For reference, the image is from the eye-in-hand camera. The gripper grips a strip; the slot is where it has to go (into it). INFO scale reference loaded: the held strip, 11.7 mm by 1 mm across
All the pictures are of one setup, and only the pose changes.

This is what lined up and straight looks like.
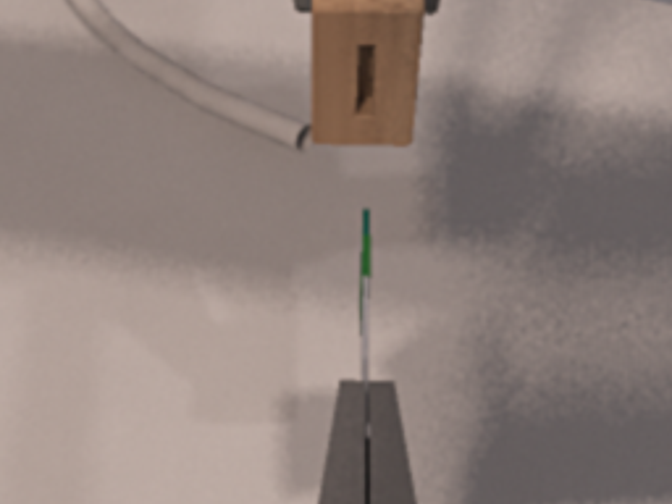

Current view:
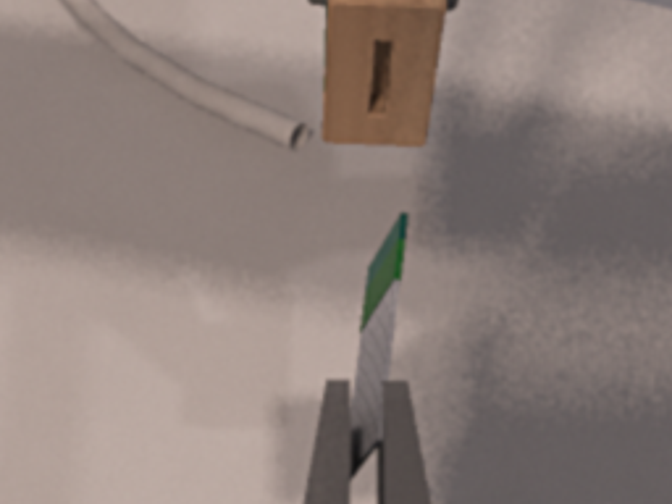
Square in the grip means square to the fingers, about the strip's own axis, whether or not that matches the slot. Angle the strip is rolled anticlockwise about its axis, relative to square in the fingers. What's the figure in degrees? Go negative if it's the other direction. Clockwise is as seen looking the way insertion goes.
-18

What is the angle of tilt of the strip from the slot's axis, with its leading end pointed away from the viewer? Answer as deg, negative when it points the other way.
+1

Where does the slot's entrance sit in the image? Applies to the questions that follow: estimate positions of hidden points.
(380, 80)

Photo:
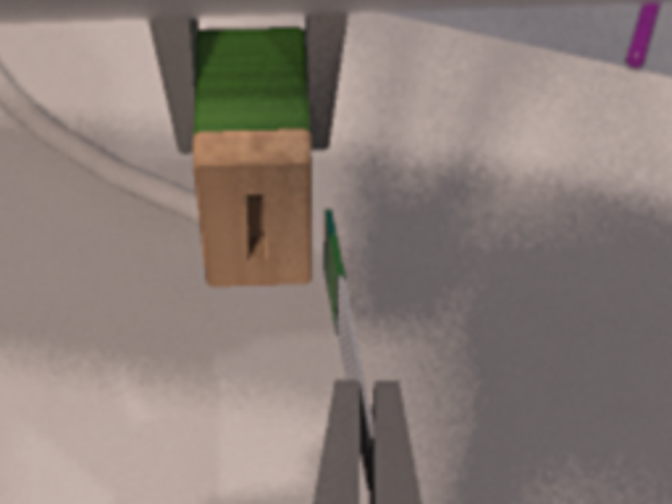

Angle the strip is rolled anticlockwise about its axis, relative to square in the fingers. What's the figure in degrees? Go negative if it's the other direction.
0

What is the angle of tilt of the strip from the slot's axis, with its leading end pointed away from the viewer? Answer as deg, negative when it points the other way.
-1

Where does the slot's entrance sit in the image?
(255, 228)

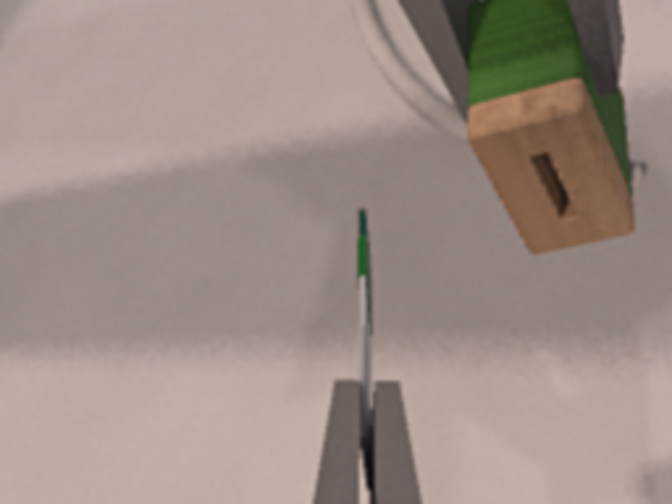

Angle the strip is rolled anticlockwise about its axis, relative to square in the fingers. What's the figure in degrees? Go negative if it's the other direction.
+6

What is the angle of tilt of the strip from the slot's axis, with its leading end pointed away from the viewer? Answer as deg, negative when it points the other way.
+1

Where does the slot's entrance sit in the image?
(554, 188)

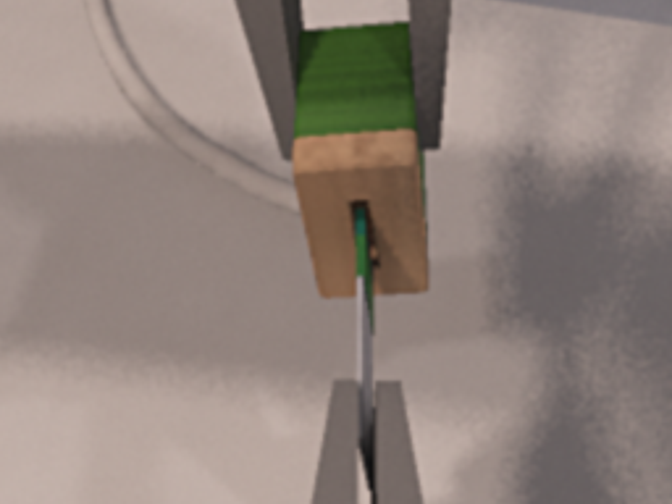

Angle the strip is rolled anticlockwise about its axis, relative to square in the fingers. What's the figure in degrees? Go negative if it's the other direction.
+8

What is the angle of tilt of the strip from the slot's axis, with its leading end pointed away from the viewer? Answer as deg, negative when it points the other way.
0

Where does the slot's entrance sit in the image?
(364, 236)

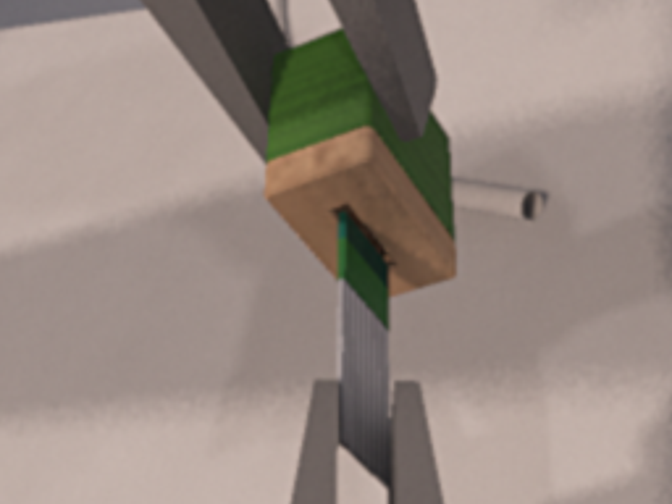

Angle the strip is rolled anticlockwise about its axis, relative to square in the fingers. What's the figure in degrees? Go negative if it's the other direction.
+29

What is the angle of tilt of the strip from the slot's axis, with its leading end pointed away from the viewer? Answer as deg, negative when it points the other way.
0

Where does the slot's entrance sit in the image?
(364, 239)

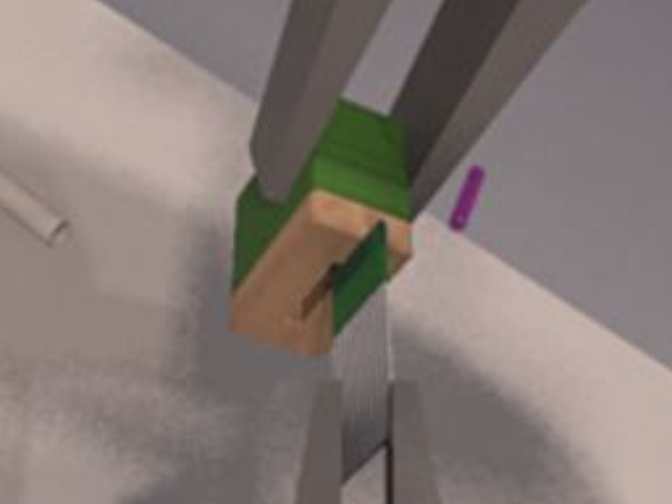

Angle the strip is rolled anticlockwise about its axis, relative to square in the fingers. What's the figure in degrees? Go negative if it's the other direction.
-28

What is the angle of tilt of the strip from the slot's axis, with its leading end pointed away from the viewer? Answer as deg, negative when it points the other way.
+2

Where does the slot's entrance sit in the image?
(317, 295)

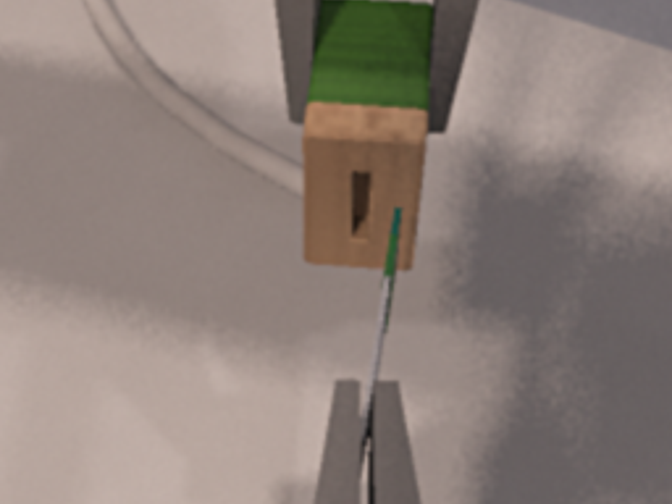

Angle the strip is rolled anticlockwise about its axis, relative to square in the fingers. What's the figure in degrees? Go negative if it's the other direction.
0

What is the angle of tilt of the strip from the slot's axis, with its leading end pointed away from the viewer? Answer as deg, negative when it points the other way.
-1

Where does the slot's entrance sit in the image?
(360, 208)
